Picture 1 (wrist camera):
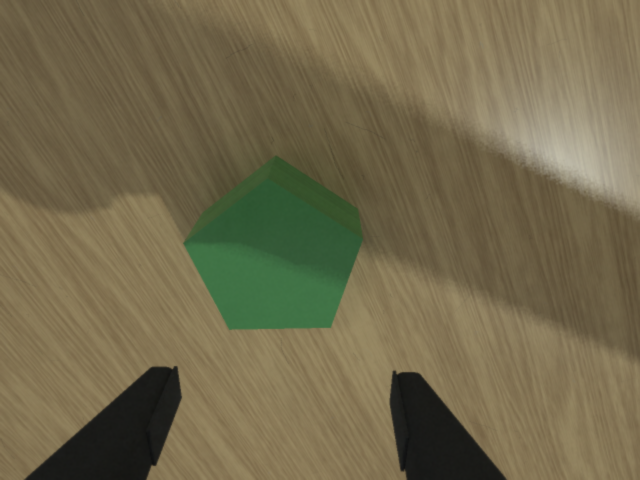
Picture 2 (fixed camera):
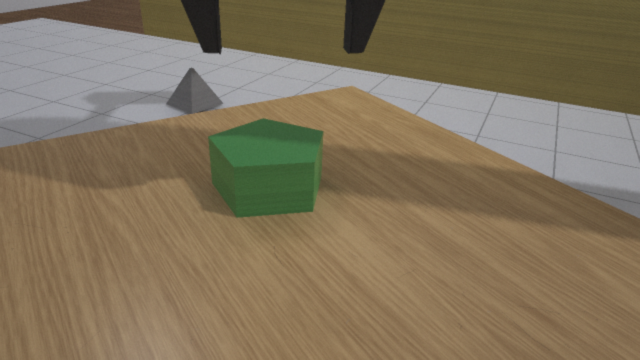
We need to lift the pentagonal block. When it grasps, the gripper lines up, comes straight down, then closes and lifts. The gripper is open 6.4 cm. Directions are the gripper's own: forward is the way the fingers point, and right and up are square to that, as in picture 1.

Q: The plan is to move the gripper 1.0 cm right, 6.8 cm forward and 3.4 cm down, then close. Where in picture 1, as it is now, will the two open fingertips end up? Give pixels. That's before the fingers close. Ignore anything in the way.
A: (250, 337) and (387, 340)

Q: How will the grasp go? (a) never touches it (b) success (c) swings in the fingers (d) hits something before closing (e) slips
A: a
